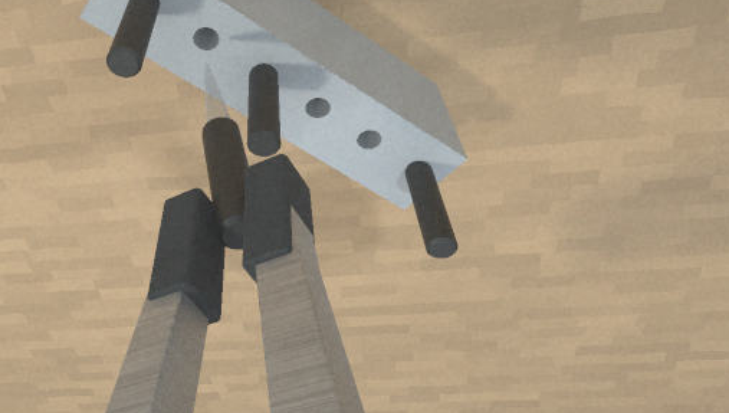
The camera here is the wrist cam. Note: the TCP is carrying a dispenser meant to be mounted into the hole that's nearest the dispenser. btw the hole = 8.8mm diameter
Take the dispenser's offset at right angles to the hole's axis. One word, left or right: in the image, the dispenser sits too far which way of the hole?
right
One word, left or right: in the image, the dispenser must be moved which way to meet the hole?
left
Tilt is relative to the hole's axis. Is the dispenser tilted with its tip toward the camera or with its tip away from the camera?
It's tilted 5° with its tip away from the camera.
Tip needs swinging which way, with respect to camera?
Toward the camera.
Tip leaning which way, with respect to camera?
Away from the camera.
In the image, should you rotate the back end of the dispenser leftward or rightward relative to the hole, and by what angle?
Leftward, 9°
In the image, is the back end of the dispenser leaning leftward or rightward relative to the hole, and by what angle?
Rightward, 9°
